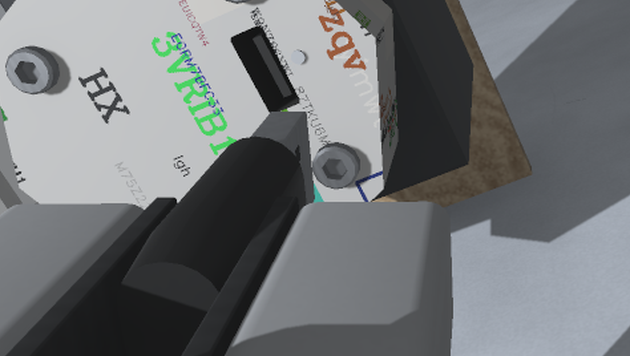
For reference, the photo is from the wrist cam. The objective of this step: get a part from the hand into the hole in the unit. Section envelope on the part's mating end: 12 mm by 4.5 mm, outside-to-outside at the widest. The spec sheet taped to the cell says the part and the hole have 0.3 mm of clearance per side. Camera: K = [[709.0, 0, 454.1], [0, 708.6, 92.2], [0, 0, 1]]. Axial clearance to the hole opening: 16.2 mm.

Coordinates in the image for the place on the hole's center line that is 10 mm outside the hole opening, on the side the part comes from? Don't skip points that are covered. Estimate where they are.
(243, 92)
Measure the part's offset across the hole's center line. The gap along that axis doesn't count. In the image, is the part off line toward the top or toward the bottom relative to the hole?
Toward the bottom
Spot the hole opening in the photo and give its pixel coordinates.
(265, 70)
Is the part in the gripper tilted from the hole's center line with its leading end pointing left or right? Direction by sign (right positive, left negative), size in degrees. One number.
0
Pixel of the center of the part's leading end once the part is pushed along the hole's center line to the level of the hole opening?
(321, 111)
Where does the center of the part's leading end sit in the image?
(293, 156)
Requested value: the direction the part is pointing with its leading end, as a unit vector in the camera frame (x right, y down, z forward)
[0.04, -0.32, 0.95]
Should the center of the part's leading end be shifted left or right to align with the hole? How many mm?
8 mm left
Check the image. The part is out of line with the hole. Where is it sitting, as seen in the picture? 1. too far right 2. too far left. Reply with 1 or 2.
1
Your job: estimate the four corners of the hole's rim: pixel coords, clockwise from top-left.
(228, 38), (260, 24), (301, 102), (270, 115)
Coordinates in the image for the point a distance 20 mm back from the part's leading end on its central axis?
(241, 238)
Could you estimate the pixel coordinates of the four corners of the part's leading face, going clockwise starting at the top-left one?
(270, 110), (306, 110), (315, 199), (280, 199)
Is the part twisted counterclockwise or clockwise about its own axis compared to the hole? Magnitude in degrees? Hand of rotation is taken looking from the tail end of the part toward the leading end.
22° clockwise
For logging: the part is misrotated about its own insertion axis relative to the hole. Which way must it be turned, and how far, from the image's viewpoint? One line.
counterclockwise 22 degrees
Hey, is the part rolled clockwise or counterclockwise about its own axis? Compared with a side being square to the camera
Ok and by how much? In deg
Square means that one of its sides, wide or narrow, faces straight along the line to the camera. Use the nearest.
35° counterclockwise
